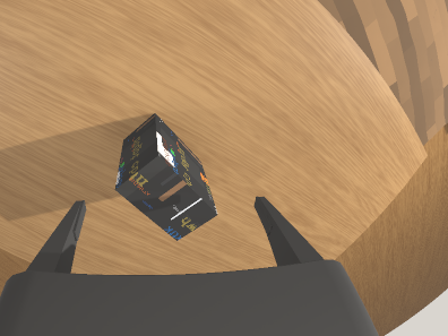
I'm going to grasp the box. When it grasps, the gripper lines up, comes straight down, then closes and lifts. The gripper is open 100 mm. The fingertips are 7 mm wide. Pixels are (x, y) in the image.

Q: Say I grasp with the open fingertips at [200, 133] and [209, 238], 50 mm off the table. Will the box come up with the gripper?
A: No
